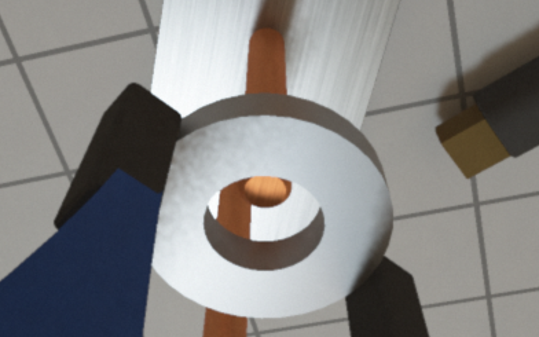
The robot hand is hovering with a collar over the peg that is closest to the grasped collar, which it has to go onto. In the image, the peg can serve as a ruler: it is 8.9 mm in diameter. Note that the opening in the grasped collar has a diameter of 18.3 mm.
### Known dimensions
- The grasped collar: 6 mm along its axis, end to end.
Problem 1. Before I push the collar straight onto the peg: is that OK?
Yes. It's lined up and straight, so push it straight on.
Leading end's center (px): (264, 196)
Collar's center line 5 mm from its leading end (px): (263, 218)
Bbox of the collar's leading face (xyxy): [143, 92, 384, 285]
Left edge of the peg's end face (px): (244, 190)
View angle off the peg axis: 39°
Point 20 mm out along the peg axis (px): (264, 289)
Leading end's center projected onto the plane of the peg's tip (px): (264, 186)
